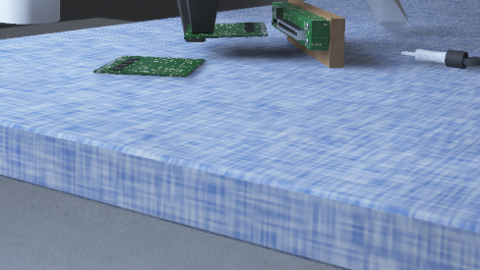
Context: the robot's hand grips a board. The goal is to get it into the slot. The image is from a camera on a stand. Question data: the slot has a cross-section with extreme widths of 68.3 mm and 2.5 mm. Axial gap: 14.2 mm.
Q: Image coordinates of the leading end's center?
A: (266, 28)
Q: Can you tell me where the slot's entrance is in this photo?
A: (286, 28)
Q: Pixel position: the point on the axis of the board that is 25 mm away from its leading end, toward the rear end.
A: (235, 29)
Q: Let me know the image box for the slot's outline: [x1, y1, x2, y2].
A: [278, 22, 296, 36]
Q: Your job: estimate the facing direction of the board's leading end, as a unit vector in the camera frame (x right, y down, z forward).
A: [1.00, -0.03, 0.06]
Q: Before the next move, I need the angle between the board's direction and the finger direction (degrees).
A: 91
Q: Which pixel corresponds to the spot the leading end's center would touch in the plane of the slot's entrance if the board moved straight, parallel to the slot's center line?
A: (283, 28)
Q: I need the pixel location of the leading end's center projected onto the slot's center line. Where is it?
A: (269, 28)
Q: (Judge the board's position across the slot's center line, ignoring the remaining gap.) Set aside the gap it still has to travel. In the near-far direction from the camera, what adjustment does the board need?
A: Move it nearer the camera.
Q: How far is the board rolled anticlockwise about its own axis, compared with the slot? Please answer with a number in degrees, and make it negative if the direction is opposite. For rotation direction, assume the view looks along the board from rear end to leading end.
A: -1
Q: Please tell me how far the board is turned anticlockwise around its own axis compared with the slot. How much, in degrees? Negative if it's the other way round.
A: -1
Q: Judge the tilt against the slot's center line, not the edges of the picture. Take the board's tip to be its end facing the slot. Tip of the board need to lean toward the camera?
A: No
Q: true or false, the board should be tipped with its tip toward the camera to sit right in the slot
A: false
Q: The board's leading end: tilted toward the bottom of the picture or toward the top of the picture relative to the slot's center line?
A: Up
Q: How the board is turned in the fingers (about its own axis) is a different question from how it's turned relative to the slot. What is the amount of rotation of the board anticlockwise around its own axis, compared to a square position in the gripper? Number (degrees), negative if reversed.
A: -16
